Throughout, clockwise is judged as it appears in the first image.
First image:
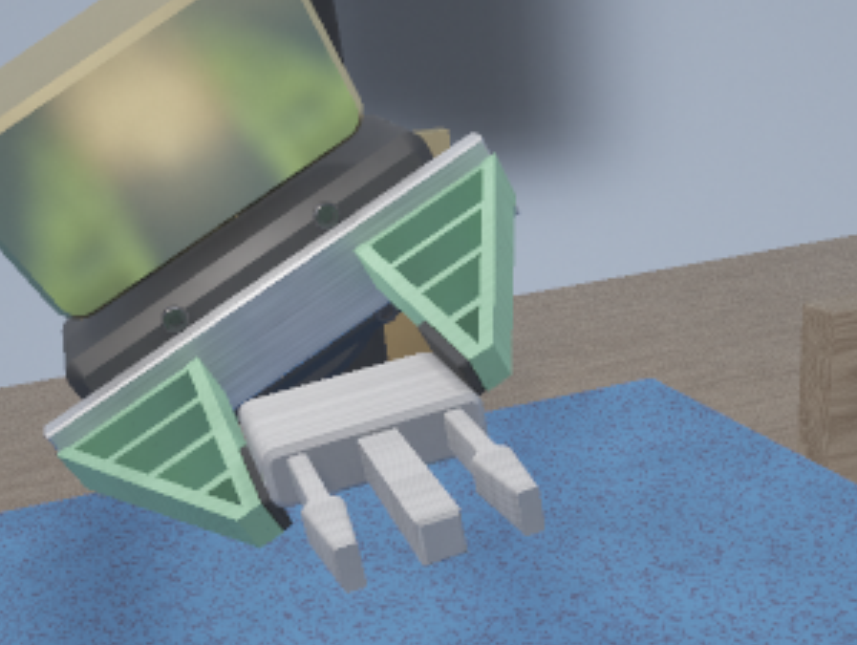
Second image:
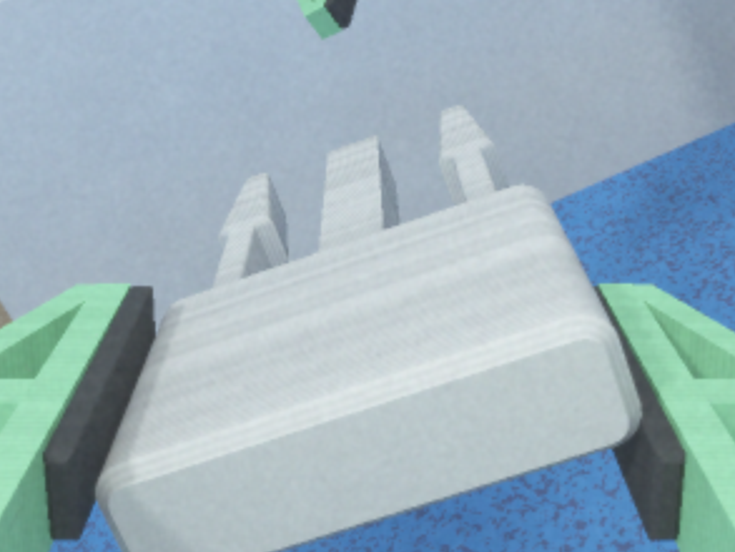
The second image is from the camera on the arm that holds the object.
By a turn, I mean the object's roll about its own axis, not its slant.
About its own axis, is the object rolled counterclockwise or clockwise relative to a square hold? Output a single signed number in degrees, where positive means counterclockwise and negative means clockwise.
-20
